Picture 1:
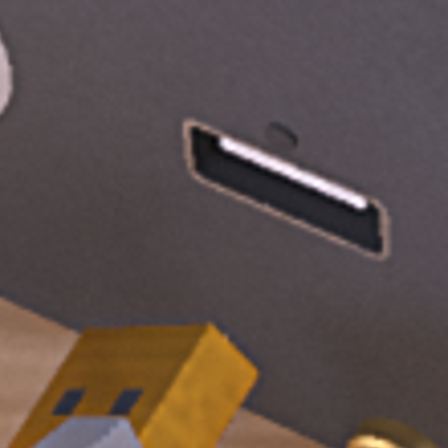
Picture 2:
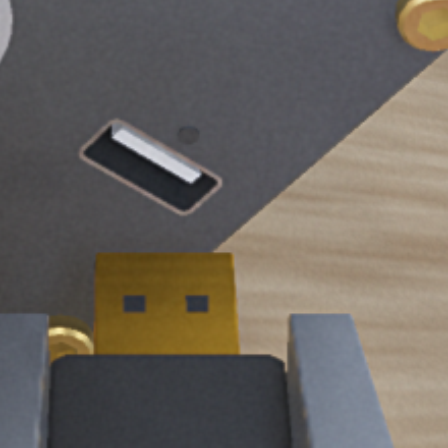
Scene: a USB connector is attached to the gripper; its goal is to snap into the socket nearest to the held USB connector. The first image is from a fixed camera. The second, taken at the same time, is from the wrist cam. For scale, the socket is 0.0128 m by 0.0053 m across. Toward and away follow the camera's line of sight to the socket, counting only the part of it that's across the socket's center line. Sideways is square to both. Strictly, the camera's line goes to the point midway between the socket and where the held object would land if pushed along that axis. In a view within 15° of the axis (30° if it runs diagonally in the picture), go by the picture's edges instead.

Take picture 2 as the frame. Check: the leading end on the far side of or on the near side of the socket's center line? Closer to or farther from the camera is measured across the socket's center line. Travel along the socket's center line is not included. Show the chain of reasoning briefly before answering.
Picture 2: leading end at [164, 267], socket at [151, 167]
Picture 1: leading end at [172, 348], socket at [286, 189]
Let g be the gap along the axis, d the offset away from picture 2's camera, and s the offset to the right in picture 2
s ≈ 0.6 mm
In picture 2 it looks 8.7 mm out along the axis: 0.7 g + 0.72 d = 8.7
In picture 1 it looks -0.3 mm across the axis (right is positive): 0.89 d + 0.46 s = -0.3
Solving: g = 13.1 mm, d = -0.6 mm
Answer: near side
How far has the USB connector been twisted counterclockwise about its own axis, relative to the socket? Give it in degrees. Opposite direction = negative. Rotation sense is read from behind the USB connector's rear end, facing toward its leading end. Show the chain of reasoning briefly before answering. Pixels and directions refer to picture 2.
Across its leading end, its midline runs from [95, 267] to [232, 267]
Matched to the socket, that would run from [110, 238] to [216, 295]
So it's rolled about 39° counterclockwise
Answer: 39
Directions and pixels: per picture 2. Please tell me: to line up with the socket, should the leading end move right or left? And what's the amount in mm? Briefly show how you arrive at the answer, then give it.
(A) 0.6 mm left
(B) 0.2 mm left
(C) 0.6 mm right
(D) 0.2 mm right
Leading end at [164, 267], socket at [151, 167]
Gap along the axis ≈ 13.2 mm
Pushed straight in, it lands at [157, 162]
Its miss has a component of 6.9 px right
Scale that way ≈ 10.66 px/mm
Offset = 6.9 / 10.66 = 0.6 mm
Answer: A
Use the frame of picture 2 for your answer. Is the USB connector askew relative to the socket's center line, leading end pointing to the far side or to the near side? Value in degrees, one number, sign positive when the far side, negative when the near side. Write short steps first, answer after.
Leading end at [164, 267]
10 mm back along its center line: [166, 362]
If it were straight, that would be at [169, 359]
The difference has a component of 3.8 px to the far side
At about 8.08 px/mm, that's 3.8 / 8.08 = 0.5 mm
Its rear end leans asin(0.5 / 10) = 3° that way, so its leading end points to the near side
Answer: -3
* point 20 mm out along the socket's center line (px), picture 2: [160, 335]
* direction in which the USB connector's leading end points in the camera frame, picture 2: [0.00, -0.60, 0.80]
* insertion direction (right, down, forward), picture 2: [-0.03, -0.56, 0.83]
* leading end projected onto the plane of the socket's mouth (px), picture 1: [285, 180]
